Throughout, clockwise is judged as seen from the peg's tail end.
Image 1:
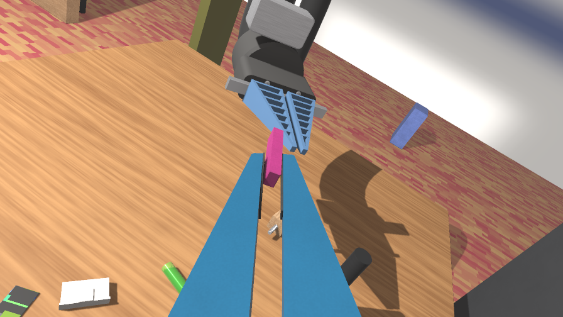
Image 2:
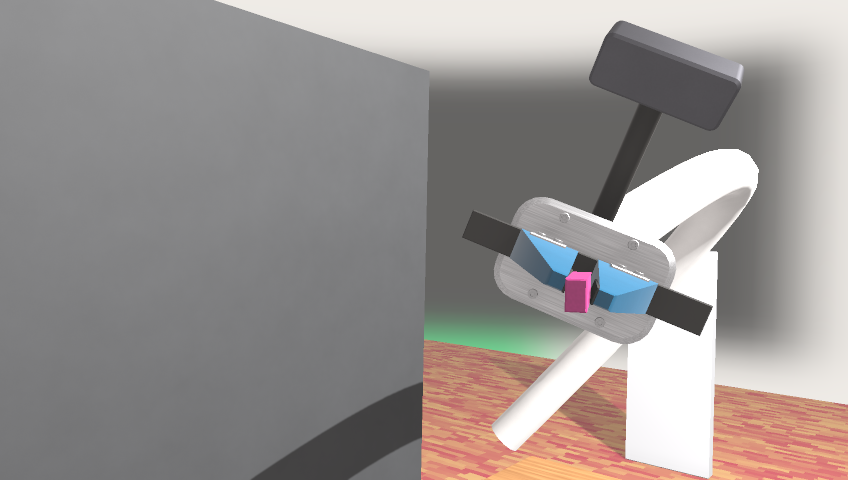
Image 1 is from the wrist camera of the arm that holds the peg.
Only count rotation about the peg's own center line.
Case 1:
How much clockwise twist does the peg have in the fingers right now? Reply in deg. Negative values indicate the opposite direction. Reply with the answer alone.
21.0
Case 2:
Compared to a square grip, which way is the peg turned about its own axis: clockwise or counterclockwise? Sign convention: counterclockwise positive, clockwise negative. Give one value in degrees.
-21.0
